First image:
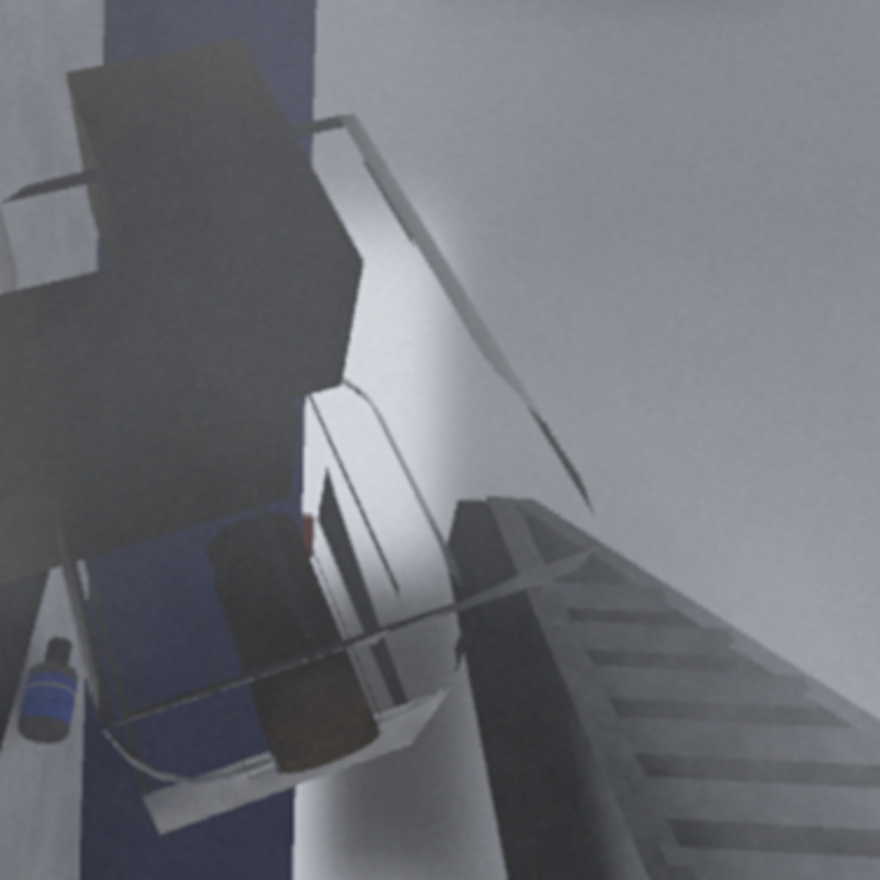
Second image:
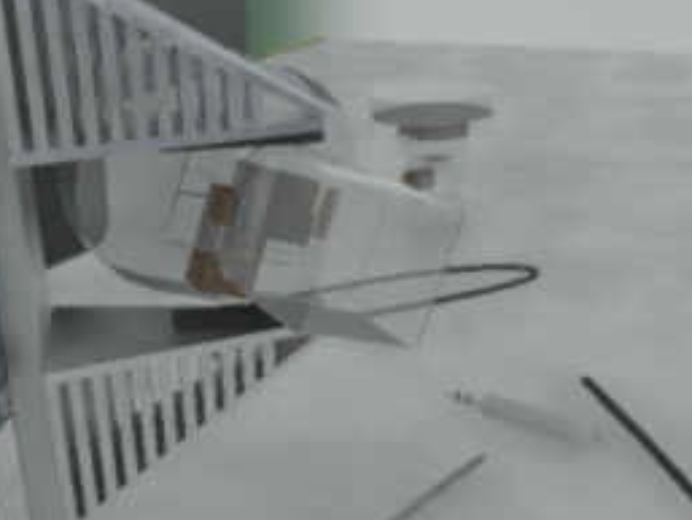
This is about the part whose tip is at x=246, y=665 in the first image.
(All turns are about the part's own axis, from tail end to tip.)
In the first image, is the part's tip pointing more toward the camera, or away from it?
away
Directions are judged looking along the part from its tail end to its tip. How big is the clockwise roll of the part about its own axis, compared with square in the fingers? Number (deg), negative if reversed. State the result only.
-21
